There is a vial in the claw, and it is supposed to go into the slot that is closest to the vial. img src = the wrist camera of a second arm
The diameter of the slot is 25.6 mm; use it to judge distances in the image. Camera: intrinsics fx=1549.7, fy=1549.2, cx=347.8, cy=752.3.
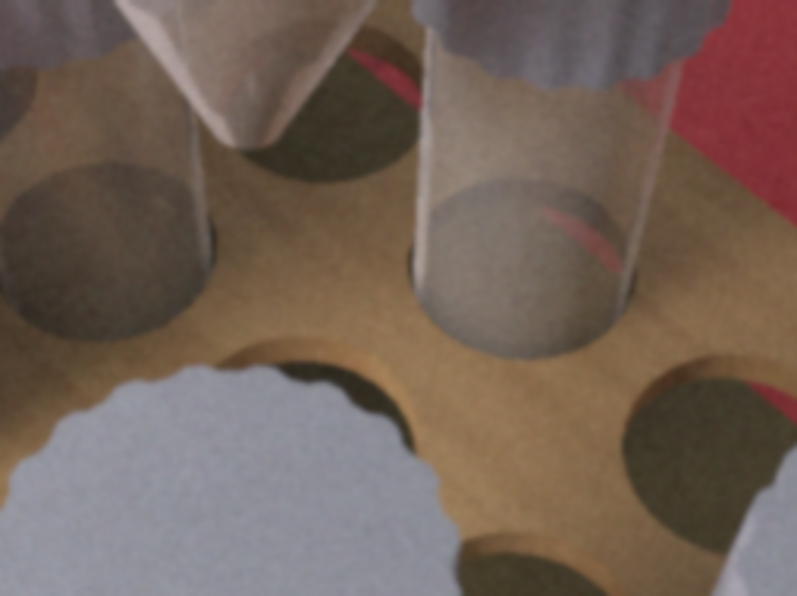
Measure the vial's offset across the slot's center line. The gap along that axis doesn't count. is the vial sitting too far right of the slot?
no
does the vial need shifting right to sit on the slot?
yes
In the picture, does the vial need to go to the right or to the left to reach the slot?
It needs to go to the right.
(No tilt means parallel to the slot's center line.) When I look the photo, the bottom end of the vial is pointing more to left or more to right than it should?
left
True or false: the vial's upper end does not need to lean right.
true
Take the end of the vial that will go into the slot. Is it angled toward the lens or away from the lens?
Away from the lens
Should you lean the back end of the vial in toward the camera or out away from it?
away
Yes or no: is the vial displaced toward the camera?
No
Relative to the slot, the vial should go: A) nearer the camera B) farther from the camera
A
